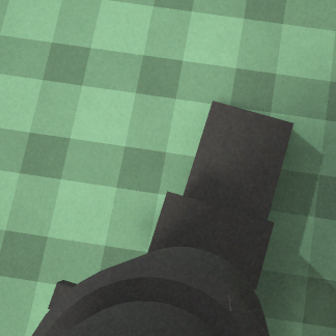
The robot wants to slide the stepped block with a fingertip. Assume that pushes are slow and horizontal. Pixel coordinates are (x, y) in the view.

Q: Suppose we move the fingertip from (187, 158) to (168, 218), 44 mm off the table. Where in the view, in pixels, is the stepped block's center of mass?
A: (222, 212)

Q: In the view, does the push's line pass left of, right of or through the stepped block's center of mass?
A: Left of it

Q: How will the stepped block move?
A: It slides, and turns counterclockwise by about 25° (seen from above).
